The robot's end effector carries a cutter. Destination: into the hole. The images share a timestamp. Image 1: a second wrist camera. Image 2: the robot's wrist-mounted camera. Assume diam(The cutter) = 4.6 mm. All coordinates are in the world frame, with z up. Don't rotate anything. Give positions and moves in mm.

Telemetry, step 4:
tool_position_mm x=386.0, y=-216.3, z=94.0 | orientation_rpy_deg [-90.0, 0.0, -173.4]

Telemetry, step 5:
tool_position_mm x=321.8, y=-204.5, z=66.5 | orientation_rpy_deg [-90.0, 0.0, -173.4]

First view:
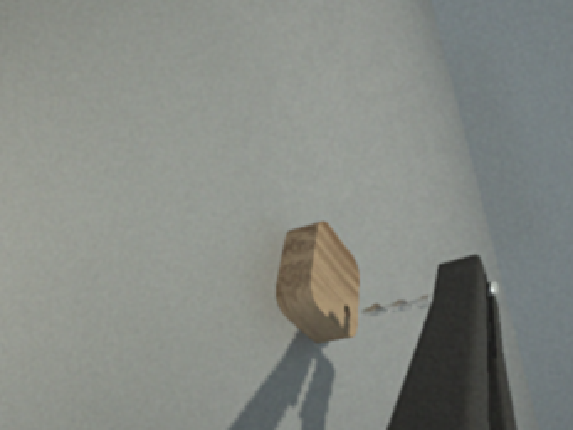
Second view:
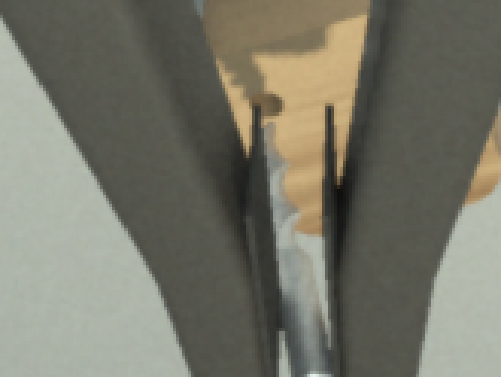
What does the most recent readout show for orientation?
[-90.0, 0.0, -173.4]
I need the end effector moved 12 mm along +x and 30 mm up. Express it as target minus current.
x=12.0, y=0.0, z=30.0
